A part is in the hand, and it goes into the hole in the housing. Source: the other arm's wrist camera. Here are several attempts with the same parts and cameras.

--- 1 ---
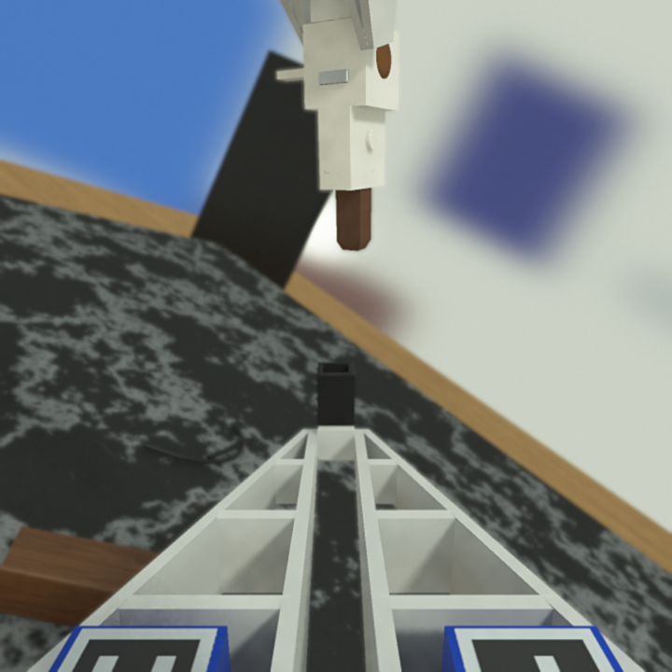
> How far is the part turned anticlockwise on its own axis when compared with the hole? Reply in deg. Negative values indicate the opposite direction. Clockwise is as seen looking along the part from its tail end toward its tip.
-28
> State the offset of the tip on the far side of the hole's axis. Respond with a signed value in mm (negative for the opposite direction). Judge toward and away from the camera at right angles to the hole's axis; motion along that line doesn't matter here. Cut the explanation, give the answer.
-10.5
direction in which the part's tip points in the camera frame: [0.02, 0.94, 0.33]

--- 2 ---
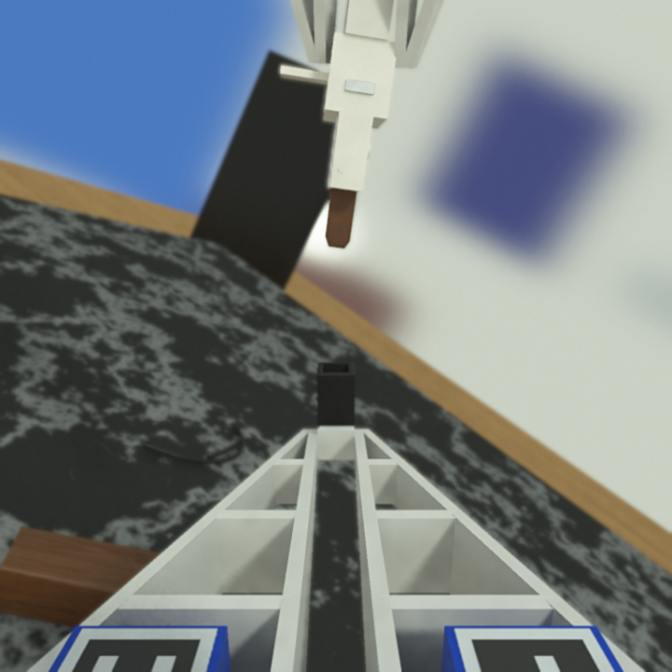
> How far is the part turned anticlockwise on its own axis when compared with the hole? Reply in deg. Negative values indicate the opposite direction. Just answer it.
+3
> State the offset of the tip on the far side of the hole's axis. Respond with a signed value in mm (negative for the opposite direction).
-3.0
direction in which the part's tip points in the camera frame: [-0.13, 0.96, 0.24]
